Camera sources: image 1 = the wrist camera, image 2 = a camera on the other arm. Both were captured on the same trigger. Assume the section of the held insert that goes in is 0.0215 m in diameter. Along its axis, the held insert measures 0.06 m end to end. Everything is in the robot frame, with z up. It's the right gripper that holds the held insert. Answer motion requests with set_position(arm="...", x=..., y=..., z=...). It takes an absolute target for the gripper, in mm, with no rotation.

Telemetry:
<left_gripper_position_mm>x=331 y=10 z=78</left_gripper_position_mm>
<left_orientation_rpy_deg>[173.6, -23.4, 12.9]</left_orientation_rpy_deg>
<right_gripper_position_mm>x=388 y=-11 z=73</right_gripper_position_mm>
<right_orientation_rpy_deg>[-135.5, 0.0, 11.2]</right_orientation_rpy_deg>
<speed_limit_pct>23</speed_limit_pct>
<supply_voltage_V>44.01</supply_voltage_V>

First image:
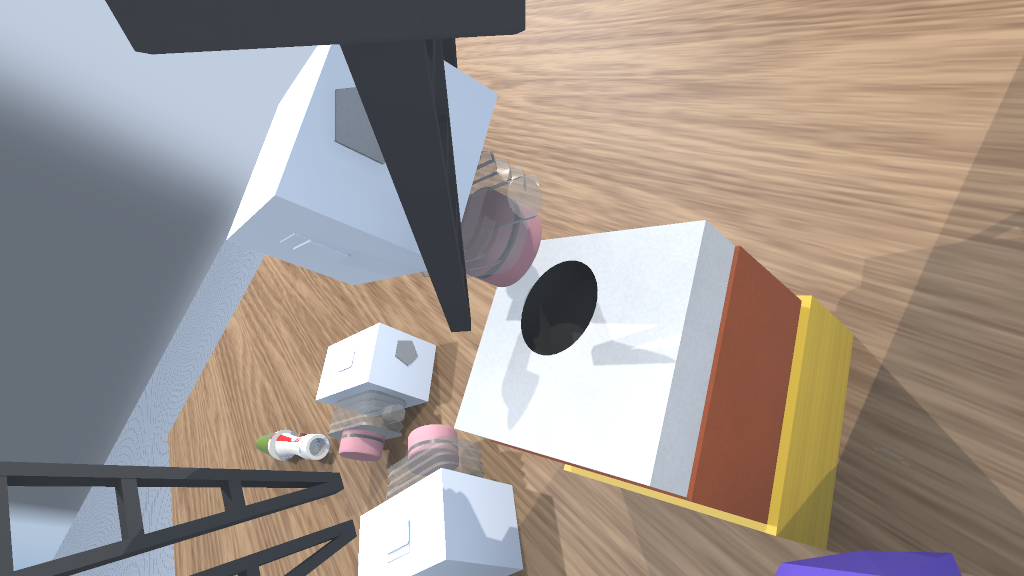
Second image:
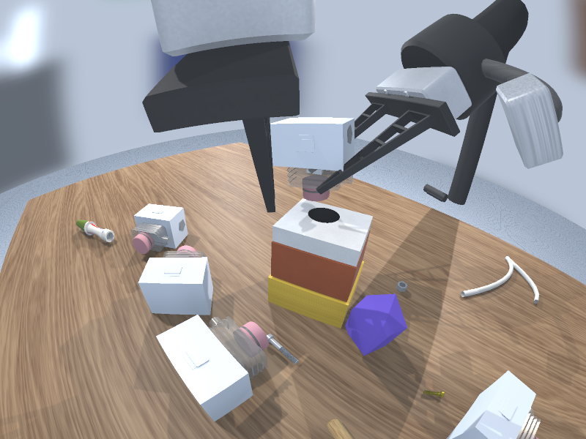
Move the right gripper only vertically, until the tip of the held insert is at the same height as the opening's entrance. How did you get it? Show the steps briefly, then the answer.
Now at x=388 y=-11 z=73
Move by x=0 y=0 z=-8
x: 388 + 0 = 388
y: -11 + 0 = -11
z: 73 - 8 = 65
Answer: set_position(arm="right", x=388, y=-11, z=65)
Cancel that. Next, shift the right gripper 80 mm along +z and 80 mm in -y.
set_position(arm="right", x=388, y=-91, z=153)
